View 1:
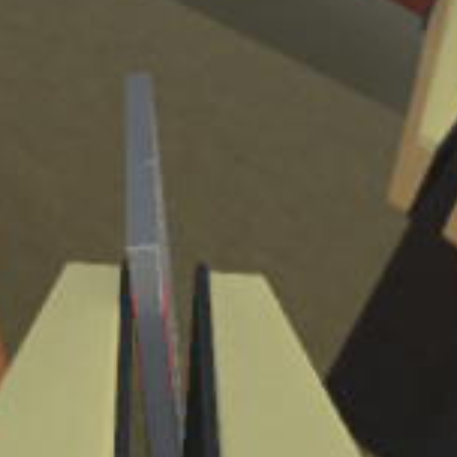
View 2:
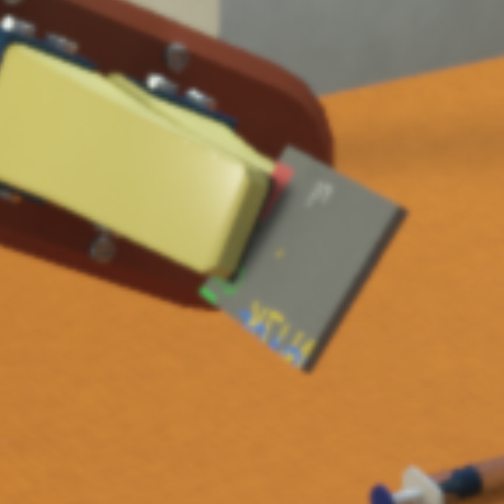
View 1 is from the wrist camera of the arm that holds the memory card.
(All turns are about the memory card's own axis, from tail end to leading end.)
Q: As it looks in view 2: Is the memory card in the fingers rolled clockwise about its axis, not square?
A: Yes

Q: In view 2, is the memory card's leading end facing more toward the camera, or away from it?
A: Toward

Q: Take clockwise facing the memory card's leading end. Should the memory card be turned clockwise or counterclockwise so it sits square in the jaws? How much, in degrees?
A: Counterclockwise, 9°

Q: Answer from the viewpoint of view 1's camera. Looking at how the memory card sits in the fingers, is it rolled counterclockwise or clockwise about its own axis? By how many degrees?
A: Counterclockwise, 9°

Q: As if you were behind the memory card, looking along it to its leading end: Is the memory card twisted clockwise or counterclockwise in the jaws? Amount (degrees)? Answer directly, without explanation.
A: Counterclockwise, 9°
